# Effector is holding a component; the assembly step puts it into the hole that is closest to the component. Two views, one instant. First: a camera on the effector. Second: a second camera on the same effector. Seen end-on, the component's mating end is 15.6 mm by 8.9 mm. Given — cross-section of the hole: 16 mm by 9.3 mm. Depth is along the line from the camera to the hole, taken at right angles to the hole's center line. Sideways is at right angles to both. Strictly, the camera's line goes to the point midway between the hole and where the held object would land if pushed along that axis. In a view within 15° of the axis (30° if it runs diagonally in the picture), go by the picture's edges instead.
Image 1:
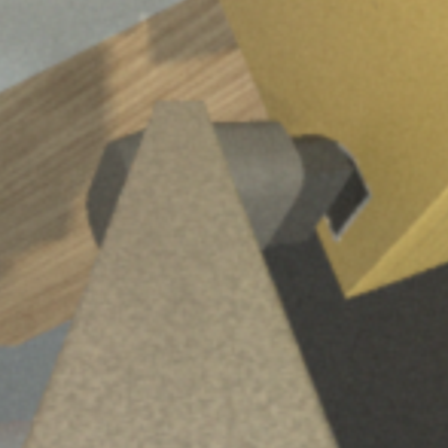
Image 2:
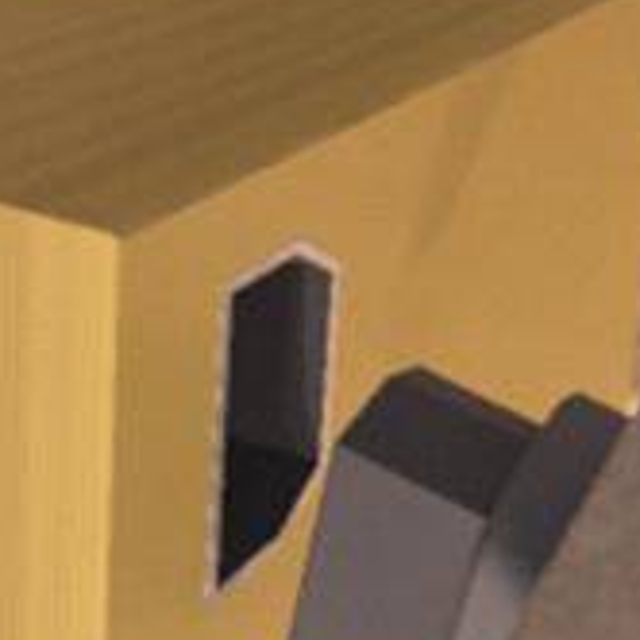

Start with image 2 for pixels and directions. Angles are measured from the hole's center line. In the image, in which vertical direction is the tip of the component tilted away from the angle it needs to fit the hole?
Up

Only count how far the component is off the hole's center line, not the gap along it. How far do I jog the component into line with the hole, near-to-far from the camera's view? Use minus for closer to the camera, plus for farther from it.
-2.6 mm

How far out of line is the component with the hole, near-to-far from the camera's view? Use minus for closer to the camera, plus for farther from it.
+2.6 mm

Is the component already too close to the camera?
No

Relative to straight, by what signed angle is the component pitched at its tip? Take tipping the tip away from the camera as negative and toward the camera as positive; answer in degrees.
+12°

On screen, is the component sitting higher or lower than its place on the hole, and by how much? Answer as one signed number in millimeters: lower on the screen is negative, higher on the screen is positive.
-2.9 mm
